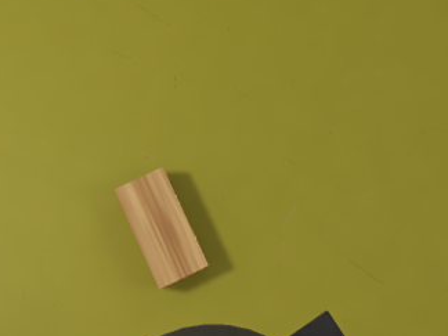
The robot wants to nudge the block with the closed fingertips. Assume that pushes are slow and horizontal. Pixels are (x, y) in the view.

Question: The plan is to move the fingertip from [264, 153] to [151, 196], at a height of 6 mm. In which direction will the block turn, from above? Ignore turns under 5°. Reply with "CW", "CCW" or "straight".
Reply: CCW
